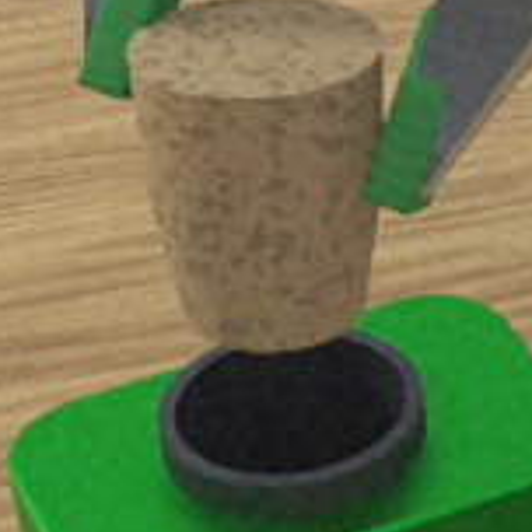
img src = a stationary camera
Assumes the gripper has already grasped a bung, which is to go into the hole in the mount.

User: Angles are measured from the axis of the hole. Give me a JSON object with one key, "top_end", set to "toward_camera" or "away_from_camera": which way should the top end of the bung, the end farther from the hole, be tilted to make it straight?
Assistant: {"top_end": "toward_camera"}
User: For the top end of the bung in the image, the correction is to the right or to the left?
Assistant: left
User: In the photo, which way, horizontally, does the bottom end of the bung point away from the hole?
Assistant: Left
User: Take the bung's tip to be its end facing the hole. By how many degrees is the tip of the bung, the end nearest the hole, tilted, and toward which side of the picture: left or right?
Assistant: 2.9° to the left
